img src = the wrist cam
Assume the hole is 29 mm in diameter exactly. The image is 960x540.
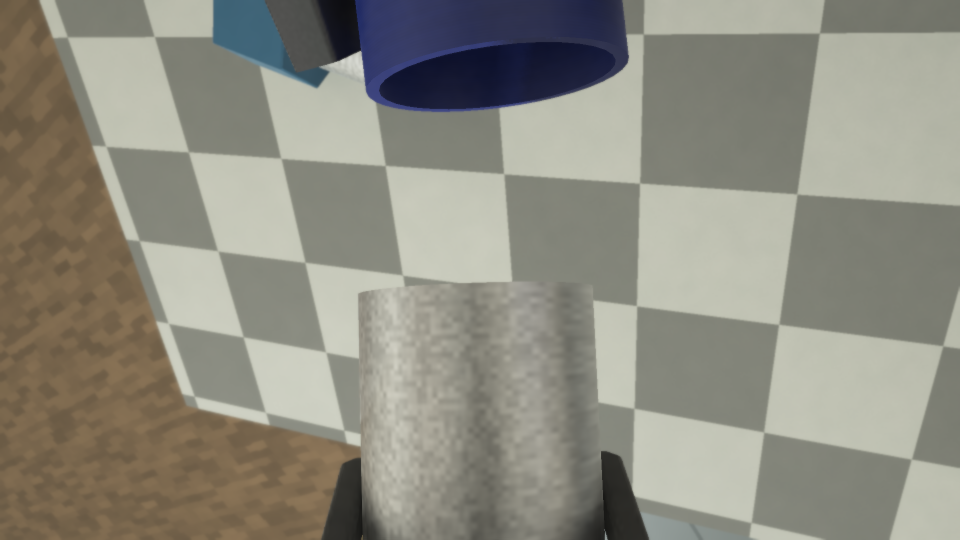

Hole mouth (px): (496, 80)
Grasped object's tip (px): (475, 291)
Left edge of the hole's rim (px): (380, 94)
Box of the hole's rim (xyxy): [379, 42, 614, 109]
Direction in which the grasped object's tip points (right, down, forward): [-0.03, -1.00, 0.09]
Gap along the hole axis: 26 mm
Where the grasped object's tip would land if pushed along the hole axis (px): (451, 85)
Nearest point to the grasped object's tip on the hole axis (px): (520, 286)

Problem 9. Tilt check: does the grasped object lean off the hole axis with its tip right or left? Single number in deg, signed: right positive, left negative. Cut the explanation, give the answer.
4

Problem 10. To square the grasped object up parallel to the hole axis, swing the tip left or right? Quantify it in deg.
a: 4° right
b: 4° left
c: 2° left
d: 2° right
b

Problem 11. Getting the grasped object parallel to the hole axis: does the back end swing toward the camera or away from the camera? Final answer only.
Away

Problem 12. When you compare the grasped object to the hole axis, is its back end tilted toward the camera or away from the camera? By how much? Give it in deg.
6° toward
